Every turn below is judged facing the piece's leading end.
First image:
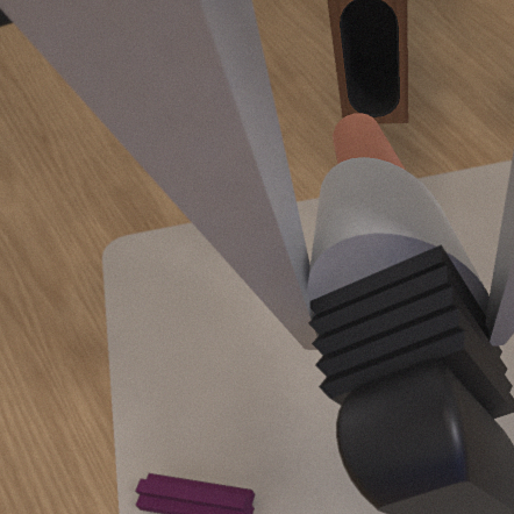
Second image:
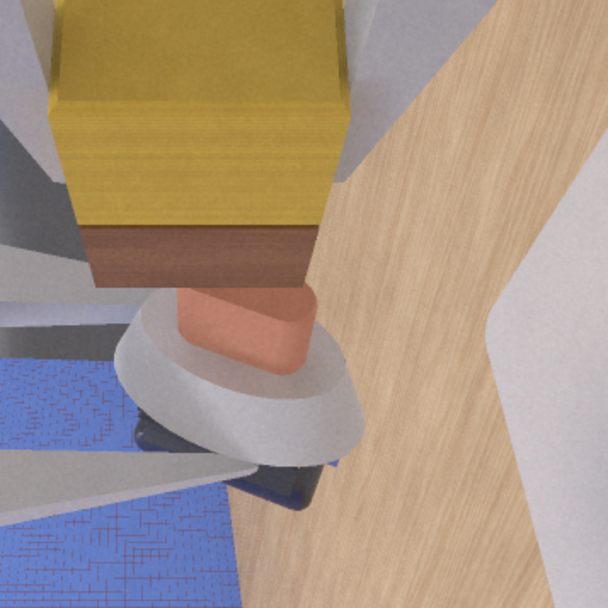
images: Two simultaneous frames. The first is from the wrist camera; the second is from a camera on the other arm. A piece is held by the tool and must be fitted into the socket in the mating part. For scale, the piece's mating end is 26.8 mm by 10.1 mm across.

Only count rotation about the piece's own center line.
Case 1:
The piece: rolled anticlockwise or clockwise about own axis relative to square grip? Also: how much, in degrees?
clockwise, 22 deg
